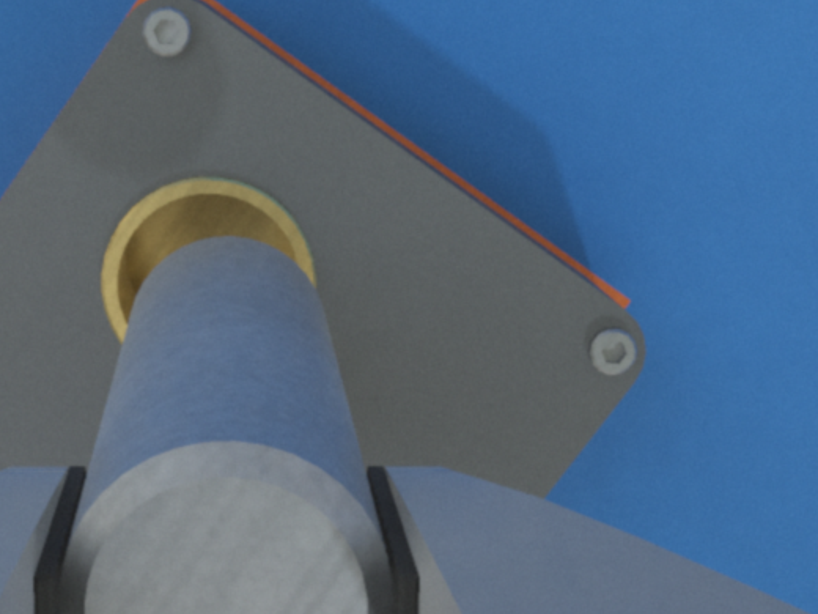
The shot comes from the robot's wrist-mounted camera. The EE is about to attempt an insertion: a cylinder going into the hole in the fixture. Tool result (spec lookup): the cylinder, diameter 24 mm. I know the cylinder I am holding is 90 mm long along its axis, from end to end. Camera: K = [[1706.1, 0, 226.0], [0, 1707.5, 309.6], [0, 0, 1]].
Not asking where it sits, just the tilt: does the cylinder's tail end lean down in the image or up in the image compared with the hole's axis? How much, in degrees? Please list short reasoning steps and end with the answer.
Tip at (227, 330)
50 mm back along its center line: (227, 447)
If it were straight, that would be at (227, 439)
The difference has a component of 7.6 px down in the image
At about 10.33 px/mm, that's 7.6 / 10.33 = 0.7 mm
Its tail end leans asin(0.7 / 50) = 1° that way, so its tip points up in the image
Answer: Down, 1 deg
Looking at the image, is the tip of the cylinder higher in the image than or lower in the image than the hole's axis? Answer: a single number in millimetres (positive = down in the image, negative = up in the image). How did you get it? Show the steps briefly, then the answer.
Tip at (227, 330), hole at (208, 284)
Gap along the axis ≈ 23.2 mm
Pushed straight in, it lands at (227, 295)
Its miss has a component of 10.4 px down in the image
Scale that way ≈ 7.26 px/mm
Offset = 10.4 / 7.26 = 1.4 mm
Answer: 1.4
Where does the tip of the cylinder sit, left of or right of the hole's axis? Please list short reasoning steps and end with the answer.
Tip at (227, 330), hole at (208, 284)
Gap along the axis ≈ 23.2 mm
Pushed straight in, it lands at (227, 295)
Its miss has a component of 18.9 px right
Scale that way ≈ 7.38 px/mm
Offset = 18.9 / 7.38 = 2.6 mm
Answer: Right
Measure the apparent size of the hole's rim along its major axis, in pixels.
183 px
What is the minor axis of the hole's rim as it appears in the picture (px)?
179 px
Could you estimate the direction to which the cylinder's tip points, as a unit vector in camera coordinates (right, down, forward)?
[0.00, -0.21, 0.98]
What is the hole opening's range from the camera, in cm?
23.1 cm
